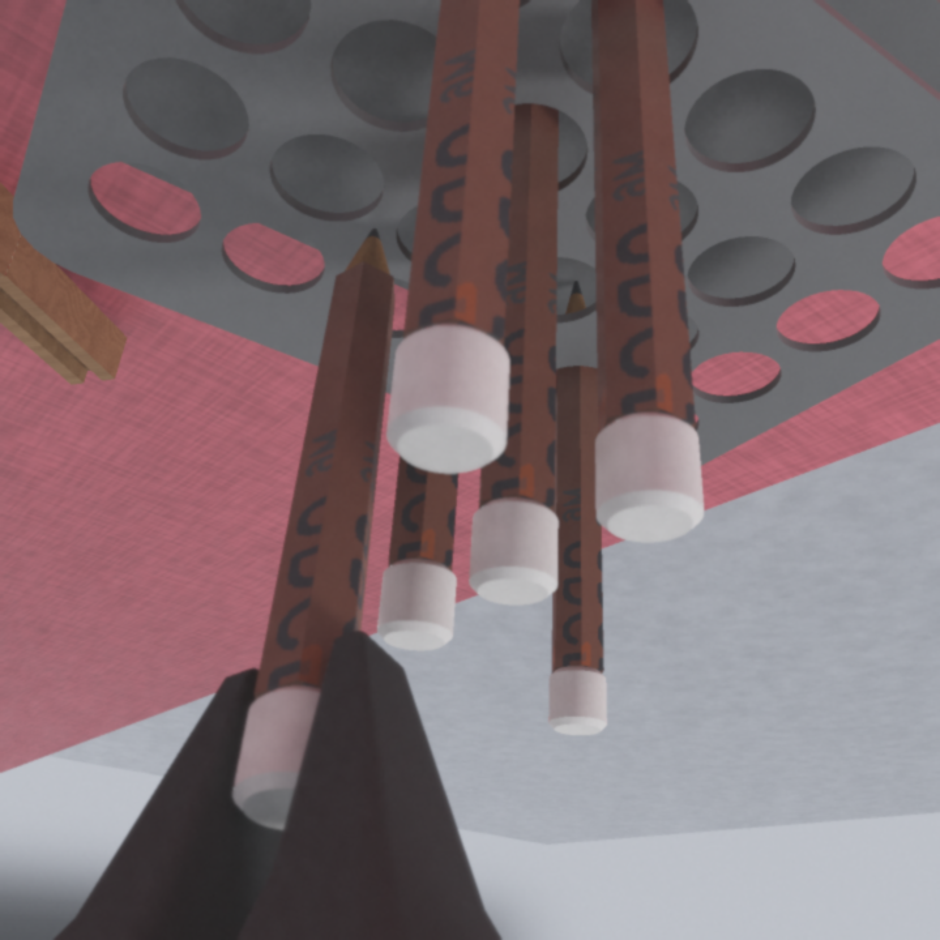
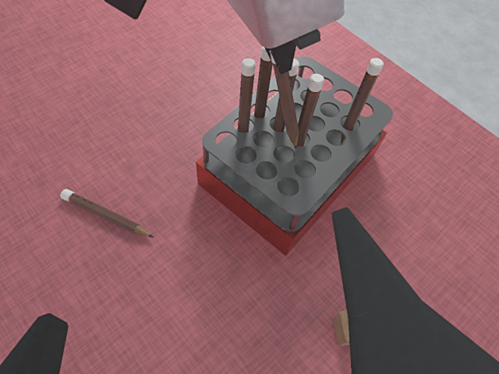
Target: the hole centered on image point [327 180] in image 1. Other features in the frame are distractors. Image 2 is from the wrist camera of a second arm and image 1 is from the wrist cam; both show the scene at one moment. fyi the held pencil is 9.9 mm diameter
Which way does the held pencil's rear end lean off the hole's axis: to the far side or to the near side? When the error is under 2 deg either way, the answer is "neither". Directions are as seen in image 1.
near side
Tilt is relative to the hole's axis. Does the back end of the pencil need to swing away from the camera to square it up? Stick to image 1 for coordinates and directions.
Yes
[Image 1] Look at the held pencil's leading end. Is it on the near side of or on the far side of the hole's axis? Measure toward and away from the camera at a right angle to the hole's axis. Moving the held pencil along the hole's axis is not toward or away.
far side
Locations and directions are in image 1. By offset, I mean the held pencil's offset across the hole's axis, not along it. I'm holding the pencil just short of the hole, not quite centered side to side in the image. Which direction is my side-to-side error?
Rightward.
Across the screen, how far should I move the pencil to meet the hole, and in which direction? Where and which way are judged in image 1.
8.6 mm to the left
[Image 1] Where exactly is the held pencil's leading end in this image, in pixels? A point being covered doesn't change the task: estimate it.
(374, 230)
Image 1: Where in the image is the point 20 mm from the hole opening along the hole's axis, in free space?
(309, 279)
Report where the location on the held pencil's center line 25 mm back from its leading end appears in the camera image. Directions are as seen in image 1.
(361, 318)
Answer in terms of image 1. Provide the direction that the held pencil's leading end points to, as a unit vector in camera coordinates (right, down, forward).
[0.00, -0.70, 0.72]
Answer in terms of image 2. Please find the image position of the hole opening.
(283, 153)
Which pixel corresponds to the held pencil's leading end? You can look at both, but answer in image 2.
(295, 148)
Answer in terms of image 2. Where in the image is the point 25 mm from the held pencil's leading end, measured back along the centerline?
(292, 127)
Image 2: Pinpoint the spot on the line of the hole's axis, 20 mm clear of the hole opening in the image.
(287, 139)
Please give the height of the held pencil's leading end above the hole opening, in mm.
1.2
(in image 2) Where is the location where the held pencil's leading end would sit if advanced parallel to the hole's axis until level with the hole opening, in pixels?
(295, 149)
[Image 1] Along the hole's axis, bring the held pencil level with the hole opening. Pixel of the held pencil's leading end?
(375, 225)
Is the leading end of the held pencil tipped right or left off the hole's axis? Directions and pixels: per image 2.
right
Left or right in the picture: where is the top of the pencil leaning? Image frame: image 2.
Left
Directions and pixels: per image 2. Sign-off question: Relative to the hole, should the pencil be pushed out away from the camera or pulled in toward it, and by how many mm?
In toward the camera, 7.7 mm
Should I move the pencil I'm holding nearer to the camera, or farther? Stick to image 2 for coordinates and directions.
I should move it nearer.
